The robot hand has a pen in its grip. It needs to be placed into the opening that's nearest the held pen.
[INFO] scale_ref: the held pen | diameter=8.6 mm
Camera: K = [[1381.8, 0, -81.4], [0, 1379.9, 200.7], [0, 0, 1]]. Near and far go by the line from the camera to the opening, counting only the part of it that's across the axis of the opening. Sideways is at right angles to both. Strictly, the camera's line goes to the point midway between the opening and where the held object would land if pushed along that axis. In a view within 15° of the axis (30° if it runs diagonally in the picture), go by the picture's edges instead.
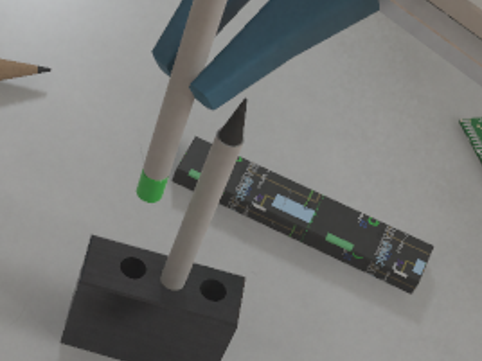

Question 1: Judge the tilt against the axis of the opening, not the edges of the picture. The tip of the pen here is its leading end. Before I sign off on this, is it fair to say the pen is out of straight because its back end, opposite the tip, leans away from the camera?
No
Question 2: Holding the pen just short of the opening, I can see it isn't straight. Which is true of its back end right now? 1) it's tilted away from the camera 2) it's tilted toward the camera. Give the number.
2
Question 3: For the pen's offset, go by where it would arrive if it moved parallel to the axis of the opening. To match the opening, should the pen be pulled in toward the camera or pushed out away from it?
Pushed out
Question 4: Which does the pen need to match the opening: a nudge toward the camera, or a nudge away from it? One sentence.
It needs a nudge away from the camera.
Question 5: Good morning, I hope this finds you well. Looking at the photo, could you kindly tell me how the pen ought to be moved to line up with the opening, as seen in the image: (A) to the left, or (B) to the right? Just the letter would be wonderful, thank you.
B
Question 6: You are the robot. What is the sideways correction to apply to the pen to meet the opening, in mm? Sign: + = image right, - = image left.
+3.3 mm
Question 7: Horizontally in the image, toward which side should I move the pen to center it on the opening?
The right.
